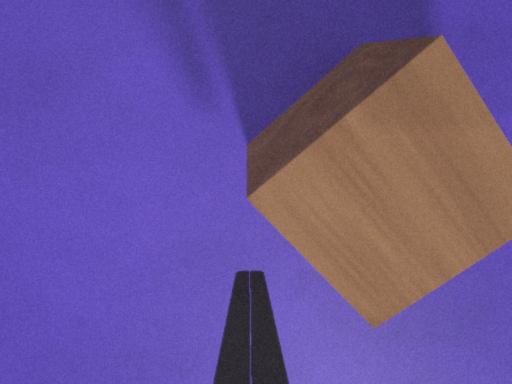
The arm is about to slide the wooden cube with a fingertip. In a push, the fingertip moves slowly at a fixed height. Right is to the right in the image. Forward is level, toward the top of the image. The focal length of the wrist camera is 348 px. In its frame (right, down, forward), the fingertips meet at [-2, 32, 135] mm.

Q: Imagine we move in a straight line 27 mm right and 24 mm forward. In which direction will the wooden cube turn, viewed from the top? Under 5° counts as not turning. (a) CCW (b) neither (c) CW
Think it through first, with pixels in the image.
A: The push goes from [249, 274] to [321, 219].
In the image, it goes mostly right.
The center of mass is at [367, 171]. Projected to the push's height, it's at [374, 178].
The push's line passes through the center of mass.
Pushing right, through the center of mass, slides it with almost no turn.
Answer: b

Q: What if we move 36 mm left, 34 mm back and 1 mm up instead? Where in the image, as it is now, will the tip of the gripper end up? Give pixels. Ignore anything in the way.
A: [164, 346]

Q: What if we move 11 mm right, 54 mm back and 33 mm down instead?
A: [269, 324]
